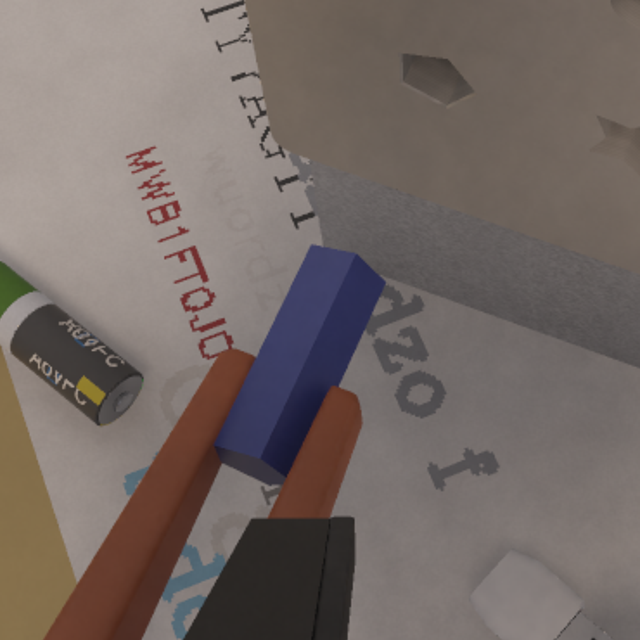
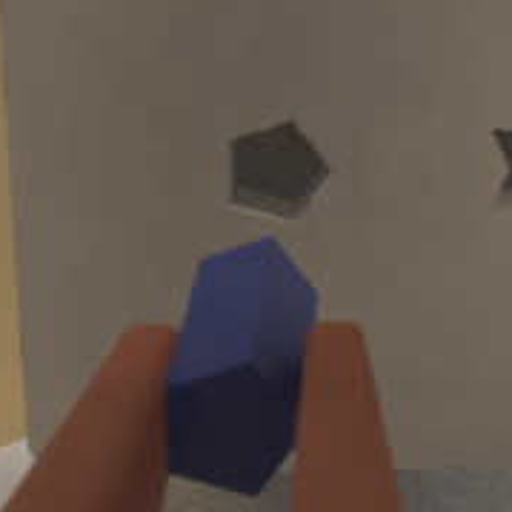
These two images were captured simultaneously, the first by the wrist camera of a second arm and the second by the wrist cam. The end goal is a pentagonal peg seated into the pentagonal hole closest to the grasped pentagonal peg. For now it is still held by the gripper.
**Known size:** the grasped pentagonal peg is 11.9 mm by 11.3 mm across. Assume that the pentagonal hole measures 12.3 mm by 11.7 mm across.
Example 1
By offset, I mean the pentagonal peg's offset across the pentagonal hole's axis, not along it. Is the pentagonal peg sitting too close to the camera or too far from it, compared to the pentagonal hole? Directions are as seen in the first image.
Too far

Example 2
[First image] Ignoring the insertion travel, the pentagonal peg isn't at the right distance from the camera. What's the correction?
Bring it closer to the camera.
